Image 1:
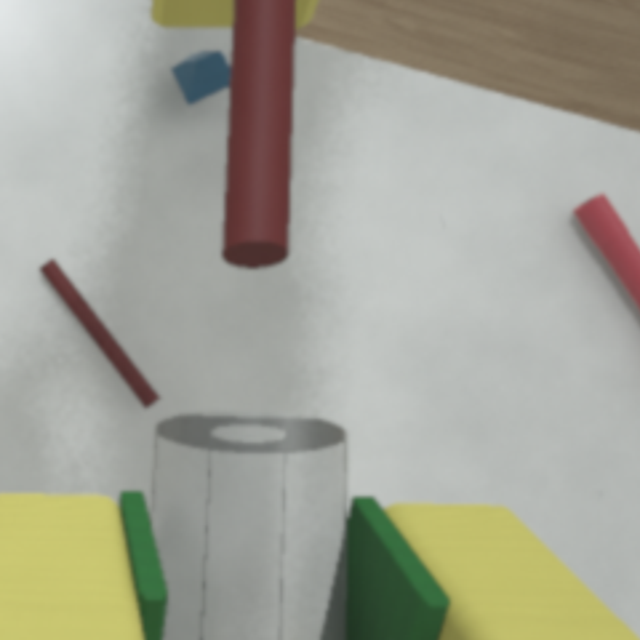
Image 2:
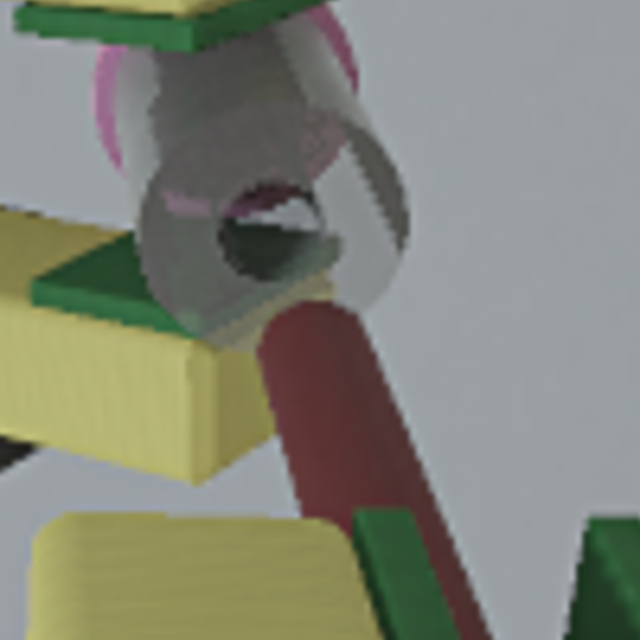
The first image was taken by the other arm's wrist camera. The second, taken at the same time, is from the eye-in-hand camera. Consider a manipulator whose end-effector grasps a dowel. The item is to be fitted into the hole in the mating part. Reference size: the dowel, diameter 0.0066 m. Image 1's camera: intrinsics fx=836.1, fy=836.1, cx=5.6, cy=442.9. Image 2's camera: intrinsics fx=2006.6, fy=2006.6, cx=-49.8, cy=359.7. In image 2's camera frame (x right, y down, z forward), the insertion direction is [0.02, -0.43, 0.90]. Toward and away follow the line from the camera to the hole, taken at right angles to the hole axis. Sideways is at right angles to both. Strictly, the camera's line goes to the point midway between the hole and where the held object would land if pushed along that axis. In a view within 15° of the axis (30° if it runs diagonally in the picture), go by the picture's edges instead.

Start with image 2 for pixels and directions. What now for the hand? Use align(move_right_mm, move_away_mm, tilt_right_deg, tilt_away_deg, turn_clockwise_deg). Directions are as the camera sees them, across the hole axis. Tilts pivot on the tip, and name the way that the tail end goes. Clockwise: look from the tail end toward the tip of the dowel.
align(0.0, 0.0, 0, 0, 0)
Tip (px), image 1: [255, 255]
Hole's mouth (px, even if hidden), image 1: [248, 434]
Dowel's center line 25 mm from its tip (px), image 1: [263, 40]
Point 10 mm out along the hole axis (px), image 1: [251, 336]
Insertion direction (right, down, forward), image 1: [-0.10, 0.97, -0.20]
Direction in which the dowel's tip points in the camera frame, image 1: [-0.10, 0.97, -0.20]
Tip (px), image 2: [313, 351]
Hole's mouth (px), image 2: [272, 232]
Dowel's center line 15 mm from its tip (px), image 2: [356, 474]
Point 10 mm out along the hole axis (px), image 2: [292, 291]
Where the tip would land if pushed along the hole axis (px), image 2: [272, 232]
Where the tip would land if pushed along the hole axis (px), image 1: [248, 434]
